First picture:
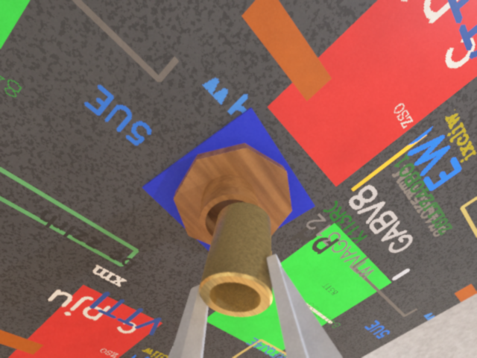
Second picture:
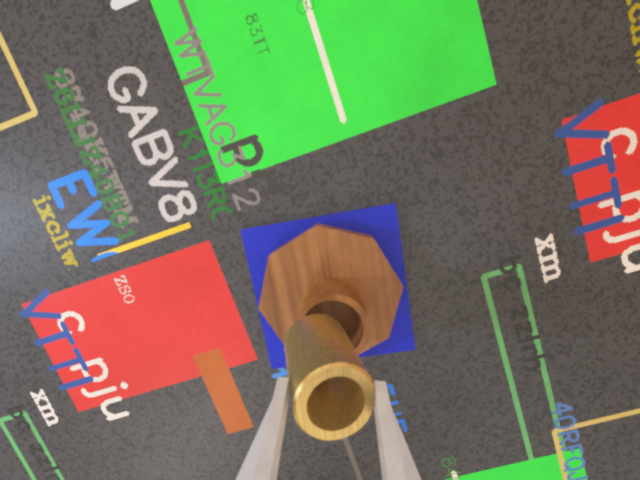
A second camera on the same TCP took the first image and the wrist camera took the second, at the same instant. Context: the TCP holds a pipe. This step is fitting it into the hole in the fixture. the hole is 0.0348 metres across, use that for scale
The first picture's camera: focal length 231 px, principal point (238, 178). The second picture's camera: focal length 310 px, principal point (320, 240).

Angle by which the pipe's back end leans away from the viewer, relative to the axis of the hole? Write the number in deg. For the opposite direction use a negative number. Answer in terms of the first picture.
+5
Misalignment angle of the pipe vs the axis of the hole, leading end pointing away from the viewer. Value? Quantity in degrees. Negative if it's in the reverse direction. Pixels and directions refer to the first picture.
-5
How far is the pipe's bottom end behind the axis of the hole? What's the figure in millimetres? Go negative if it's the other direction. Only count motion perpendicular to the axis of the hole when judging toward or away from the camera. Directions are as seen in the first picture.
-5.2
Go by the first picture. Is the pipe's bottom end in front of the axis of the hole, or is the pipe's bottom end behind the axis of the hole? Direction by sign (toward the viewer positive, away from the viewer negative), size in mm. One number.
+5.2
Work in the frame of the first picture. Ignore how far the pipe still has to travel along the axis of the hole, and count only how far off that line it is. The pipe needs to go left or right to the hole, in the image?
Left
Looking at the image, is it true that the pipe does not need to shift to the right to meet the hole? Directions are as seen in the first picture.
Yes
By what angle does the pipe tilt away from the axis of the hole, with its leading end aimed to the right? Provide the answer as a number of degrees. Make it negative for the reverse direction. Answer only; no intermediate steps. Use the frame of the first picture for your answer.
+12
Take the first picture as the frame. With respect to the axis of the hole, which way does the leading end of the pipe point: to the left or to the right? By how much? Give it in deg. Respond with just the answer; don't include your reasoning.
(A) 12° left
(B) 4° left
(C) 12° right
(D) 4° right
C
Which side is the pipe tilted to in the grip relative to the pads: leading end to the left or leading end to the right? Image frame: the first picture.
Right
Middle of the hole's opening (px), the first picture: (231, 221)
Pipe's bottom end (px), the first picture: (243, 223)
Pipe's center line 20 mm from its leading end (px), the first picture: (240, 249)
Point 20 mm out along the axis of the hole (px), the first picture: (233, 242)
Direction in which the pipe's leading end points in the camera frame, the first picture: [0.10, -0.53, 0.84]
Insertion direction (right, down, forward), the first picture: [-0.10, -0.43, 0.90]
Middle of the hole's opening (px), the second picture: (332, 329)
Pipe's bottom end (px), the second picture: (315, 343)
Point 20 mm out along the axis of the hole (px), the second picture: (332, 348)
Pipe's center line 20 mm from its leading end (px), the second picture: (322, 364)
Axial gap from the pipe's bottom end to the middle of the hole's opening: 10.9 mm
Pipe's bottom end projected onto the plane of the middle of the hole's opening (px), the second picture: (316, 333)
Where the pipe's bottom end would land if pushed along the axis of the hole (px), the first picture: (241, 213)
